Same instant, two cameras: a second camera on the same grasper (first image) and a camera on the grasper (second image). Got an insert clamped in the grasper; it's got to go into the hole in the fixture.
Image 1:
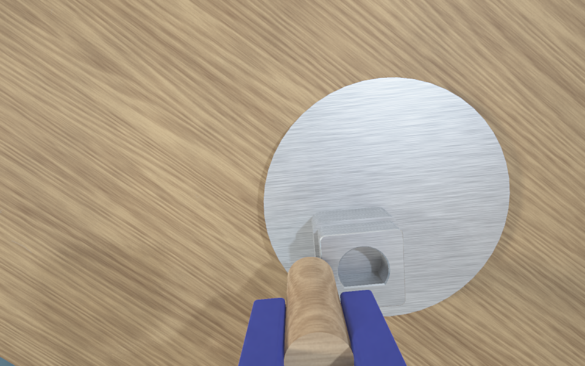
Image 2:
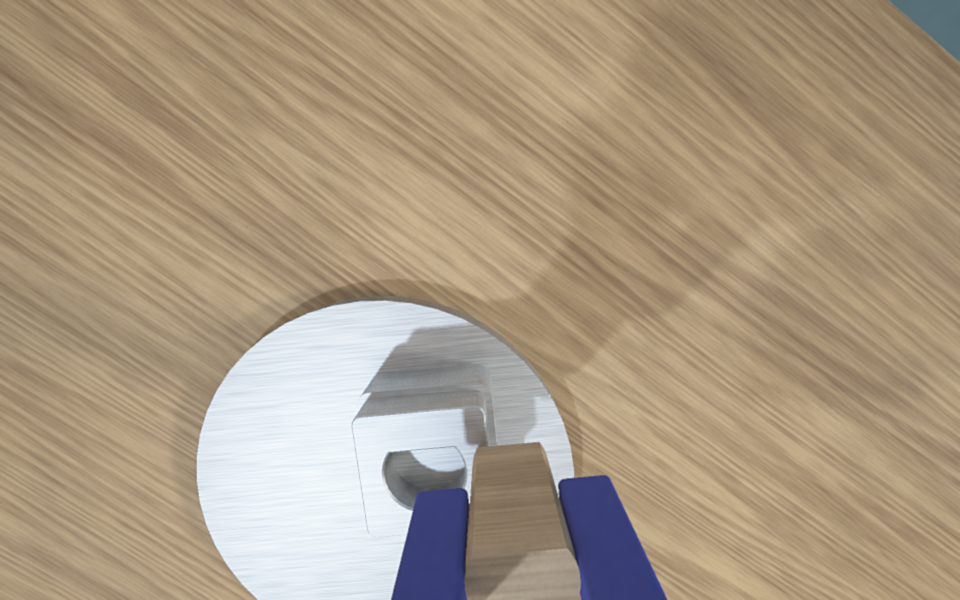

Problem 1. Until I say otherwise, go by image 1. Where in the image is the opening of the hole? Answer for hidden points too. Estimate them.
[363, 271]
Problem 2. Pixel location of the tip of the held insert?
[310, 277]
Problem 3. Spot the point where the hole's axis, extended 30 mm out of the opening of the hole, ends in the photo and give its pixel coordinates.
[382, 311]
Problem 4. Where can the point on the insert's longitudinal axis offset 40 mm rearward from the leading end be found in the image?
[317, 345]
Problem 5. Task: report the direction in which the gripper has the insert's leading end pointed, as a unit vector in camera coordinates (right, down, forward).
[0.01, -0.22, 0.97]
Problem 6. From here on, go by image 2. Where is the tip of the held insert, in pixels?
[510, 465]
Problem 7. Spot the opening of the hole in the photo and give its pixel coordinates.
[424, 473]
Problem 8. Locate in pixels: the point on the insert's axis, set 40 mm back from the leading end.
[520, 559]
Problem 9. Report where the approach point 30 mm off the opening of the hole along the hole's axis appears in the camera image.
[407, 546]
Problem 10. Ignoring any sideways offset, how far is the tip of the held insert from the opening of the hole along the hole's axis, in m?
0.0005 m
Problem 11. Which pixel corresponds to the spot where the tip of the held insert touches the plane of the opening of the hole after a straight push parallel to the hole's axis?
[510, 464]
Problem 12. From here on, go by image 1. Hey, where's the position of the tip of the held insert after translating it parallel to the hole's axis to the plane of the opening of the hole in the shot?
[310, 277]
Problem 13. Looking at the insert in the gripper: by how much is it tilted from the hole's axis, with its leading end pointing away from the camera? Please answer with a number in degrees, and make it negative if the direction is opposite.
-3
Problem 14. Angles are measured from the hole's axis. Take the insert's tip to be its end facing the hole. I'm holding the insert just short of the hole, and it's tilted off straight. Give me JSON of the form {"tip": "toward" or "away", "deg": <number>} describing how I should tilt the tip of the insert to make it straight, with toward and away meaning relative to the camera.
{"tip": "away", "deg": 3}
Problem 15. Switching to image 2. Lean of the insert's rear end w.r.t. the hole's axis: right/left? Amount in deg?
0°
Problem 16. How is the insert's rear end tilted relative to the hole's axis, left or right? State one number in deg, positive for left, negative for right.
0
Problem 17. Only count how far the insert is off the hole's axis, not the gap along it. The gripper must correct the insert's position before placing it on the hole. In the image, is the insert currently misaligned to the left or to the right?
To the right
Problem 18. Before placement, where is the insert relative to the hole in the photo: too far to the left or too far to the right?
It's too far to the right.
